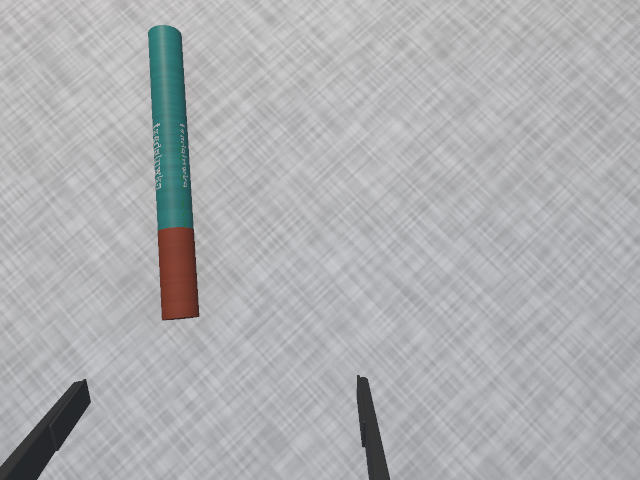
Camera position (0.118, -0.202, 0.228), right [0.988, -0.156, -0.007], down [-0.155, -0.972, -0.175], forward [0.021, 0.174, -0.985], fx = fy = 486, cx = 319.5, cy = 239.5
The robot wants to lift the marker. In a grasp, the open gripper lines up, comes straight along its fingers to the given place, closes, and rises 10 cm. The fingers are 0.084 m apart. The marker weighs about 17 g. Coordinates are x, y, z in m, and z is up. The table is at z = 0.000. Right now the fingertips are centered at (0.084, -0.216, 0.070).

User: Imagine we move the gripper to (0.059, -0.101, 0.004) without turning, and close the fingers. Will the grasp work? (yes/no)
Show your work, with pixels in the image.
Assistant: Open fingertips: (84, 137) and (256, 135)
Their height above the table: 0.004 m
Way in: clear.
The fingers overlap it by 0.016 m from their tips.
Width at the pads: 0.016 m
Once gripped, the pads press on it about 5° from head-on.
Weight: about 17 g
Center of mass: (172, 169)
The pads can hold that.
Answer: yes

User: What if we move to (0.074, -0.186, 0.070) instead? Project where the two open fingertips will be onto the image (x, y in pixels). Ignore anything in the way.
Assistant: (50, 299) and (309, 295)

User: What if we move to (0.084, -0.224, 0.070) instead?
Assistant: (90, 414) and (360, 410)

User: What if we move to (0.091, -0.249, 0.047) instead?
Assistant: (147, 475) and (387, 472)
